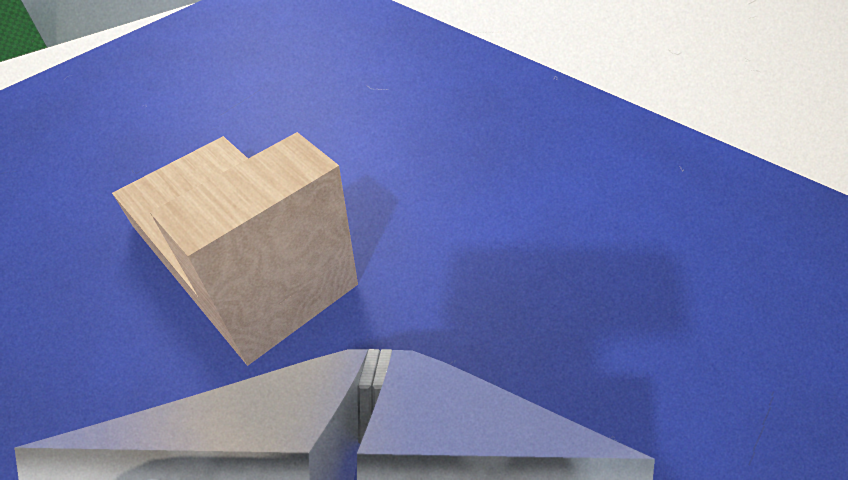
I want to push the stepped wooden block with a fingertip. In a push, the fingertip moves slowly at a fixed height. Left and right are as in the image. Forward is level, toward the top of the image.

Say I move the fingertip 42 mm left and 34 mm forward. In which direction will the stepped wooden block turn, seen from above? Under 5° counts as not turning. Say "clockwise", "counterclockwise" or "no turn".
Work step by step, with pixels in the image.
The push goes from (380, 374) to (220, 249).
In the image, it goes mostly left.
The center of mass is at (242, 237). Projected to the push's height, it's at (219, 179).
The push's line passes below the center of mass.
Pushing left, below the center of mass, turns it clockwise.
Answer: clockwise

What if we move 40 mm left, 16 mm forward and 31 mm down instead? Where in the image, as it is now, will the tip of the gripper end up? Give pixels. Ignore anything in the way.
(246, 370)

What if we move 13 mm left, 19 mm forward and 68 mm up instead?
(262, 34)

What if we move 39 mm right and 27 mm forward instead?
(543, 272)

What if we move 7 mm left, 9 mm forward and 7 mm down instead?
(356, 351)

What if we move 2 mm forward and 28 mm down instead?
(387, 415)

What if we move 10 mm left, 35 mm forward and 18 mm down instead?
(353, 287)

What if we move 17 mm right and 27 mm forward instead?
(456, 271)
